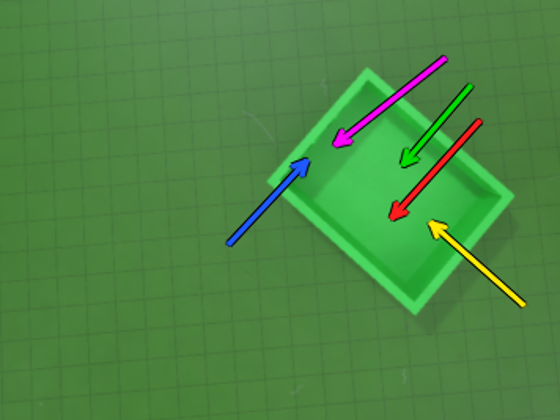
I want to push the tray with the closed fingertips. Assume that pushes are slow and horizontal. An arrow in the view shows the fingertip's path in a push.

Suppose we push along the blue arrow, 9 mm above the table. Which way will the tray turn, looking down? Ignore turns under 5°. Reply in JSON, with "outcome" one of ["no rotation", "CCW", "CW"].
{"outcome": "CW"}
